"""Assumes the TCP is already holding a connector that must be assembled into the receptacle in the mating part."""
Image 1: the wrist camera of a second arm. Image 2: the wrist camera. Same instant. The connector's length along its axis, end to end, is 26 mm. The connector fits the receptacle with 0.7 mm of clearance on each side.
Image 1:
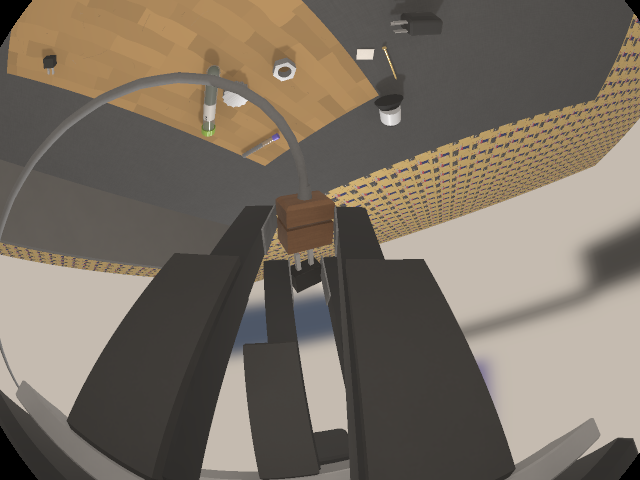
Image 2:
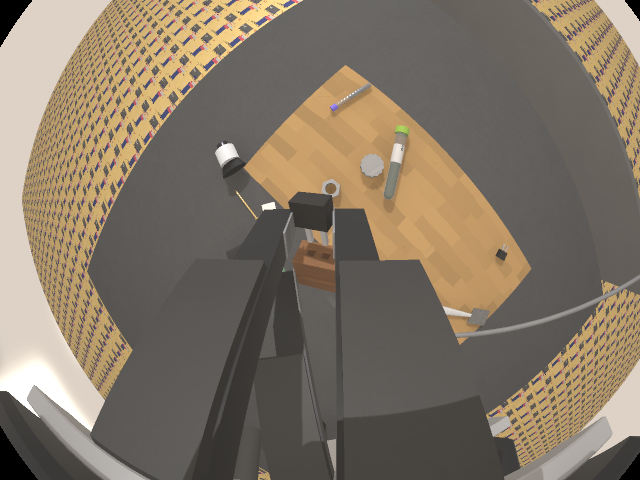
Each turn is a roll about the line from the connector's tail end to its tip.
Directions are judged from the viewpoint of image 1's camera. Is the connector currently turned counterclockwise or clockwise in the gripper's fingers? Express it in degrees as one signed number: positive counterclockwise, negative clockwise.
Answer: 22
